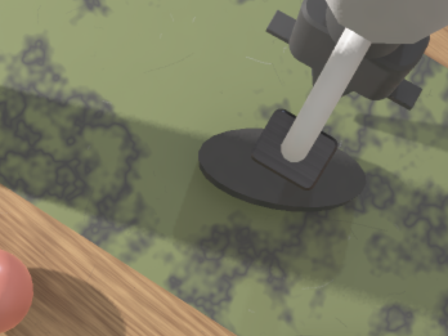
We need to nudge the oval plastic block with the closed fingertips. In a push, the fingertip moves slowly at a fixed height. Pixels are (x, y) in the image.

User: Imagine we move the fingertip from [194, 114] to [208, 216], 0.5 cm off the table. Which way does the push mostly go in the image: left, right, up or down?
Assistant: down

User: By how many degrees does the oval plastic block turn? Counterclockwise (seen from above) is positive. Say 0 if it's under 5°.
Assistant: 37
